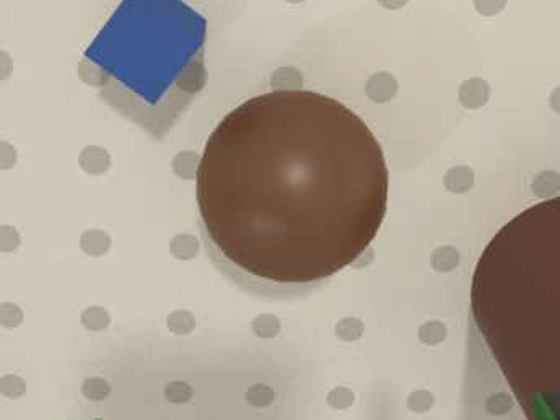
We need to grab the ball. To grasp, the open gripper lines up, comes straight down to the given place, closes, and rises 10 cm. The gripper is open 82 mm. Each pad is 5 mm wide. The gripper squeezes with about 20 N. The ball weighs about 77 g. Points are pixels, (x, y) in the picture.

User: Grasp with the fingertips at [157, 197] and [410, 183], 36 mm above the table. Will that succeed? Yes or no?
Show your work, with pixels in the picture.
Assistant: Way in: clear.
The fingers overlap it by 27 mm from their tips.
Width at the pads: 60 mm
Once gripped, the pads press on it about 10° from head-on.
Weight: about 77 g
Center of mass: [291, 185], 0 mm horizontally from the middle of where it's gripped
The pads can hold that.
Answer: Yes
